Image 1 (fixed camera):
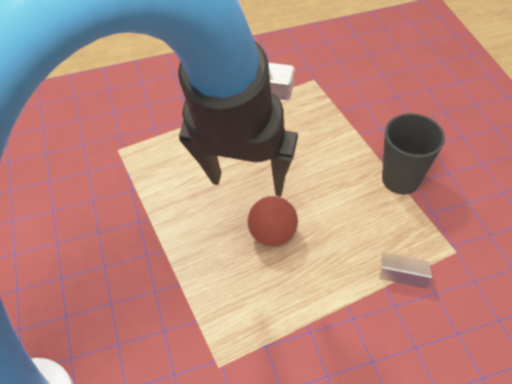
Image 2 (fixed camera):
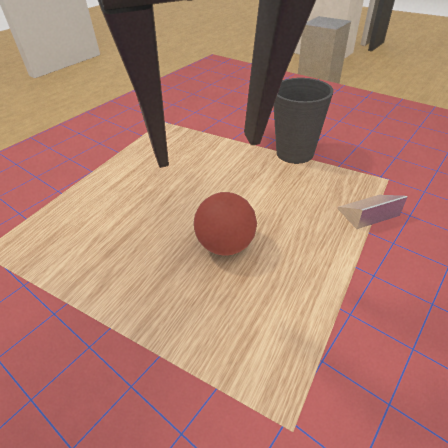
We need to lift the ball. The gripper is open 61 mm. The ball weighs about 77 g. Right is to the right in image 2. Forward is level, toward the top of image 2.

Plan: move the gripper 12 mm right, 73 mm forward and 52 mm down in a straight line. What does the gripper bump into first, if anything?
Nothing
